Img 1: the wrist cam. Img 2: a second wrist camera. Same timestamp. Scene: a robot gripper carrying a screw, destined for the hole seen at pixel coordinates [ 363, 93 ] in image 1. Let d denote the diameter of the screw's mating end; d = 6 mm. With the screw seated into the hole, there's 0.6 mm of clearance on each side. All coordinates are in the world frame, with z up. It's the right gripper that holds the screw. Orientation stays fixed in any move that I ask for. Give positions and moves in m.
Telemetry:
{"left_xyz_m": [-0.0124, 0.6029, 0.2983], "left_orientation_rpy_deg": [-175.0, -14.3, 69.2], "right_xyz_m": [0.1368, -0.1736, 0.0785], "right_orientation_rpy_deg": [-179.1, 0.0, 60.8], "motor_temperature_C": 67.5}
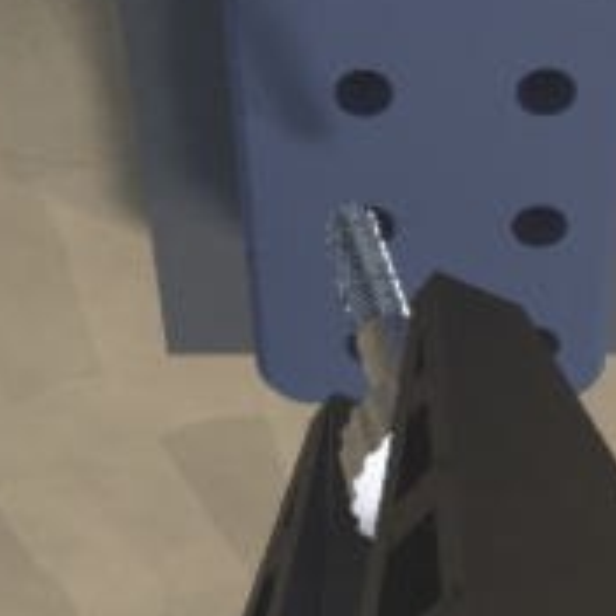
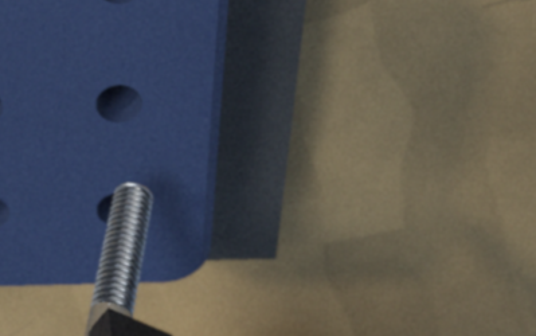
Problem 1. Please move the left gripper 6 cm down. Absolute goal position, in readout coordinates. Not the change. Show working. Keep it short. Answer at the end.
Now at [-0.0124, 0.6029, 0.2983]
Move by [0.0000, 0.0000, -0.0600]
x: -0.0124 + 0.0000 = -0.0124
y: 0.6029 + 0.0000 = 0.6029
z: 0.2983 - 0.0600 = 0.2383
Final answer: [-0.0124, 0.6029, 0.2383]
